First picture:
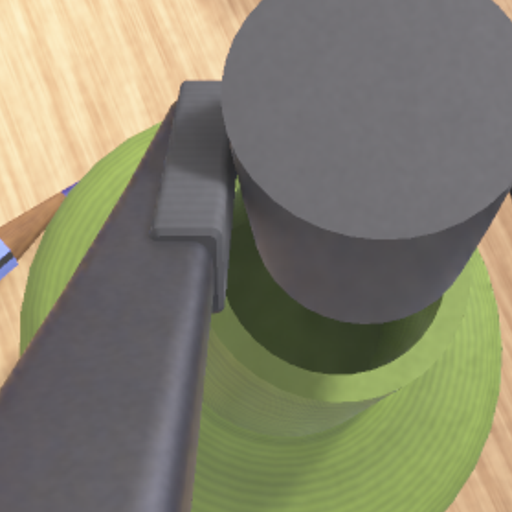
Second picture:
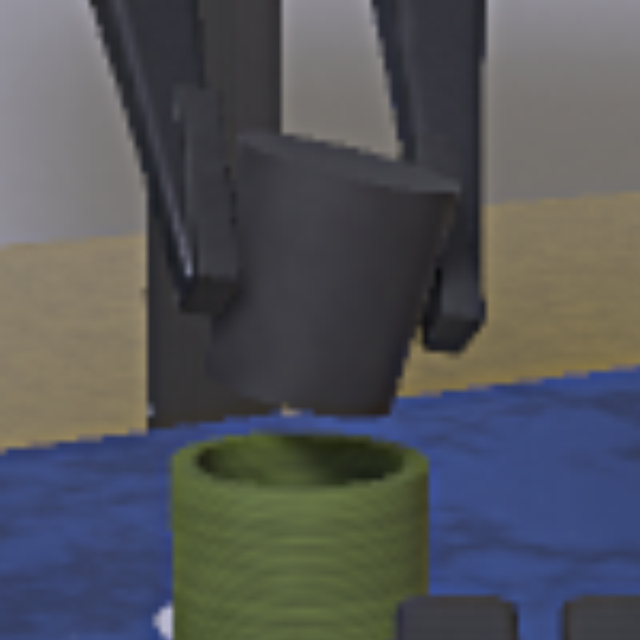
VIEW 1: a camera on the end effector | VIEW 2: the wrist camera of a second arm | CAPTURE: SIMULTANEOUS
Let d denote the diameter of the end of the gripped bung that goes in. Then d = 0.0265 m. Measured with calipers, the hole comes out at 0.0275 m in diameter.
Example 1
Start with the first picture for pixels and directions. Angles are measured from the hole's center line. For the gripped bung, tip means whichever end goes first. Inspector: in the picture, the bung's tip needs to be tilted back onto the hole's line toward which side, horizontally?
Left
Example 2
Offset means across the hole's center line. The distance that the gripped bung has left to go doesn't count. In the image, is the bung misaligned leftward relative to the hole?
No
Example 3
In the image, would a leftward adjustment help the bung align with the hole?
Yes
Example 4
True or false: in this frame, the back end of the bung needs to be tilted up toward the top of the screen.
False
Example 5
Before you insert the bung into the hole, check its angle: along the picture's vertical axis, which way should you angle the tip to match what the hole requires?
Up
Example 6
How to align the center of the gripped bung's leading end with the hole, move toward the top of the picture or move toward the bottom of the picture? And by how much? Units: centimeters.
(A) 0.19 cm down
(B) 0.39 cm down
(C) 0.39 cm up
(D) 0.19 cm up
A
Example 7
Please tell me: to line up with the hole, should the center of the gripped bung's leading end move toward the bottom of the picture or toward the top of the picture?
down
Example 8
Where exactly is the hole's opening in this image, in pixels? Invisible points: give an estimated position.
[334, 256]
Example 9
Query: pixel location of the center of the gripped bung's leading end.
[363, 216]
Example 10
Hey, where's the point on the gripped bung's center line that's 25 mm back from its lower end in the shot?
[377, 111]
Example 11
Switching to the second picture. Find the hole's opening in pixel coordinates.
[300, 460]
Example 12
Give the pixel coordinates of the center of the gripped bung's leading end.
[297, 388]
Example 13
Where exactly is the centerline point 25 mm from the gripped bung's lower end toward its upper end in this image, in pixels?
[342, 195]
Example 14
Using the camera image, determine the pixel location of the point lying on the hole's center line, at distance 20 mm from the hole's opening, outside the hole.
[301, 306]
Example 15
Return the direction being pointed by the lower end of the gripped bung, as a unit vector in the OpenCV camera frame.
[-0.23, 0.92, 0.33]
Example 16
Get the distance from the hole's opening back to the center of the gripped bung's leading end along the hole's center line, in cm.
0.99 cm
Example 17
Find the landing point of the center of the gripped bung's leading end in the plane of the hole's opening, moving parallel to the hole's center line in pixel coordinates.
[297, 464]
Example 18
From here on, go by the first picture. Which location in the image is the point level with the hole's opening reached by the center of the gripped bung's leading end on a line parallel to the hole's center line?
[342, 241]
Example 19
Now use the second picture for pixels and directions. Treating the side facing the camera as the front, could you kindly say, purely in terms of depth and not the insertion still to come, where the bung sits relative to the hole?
In front of it
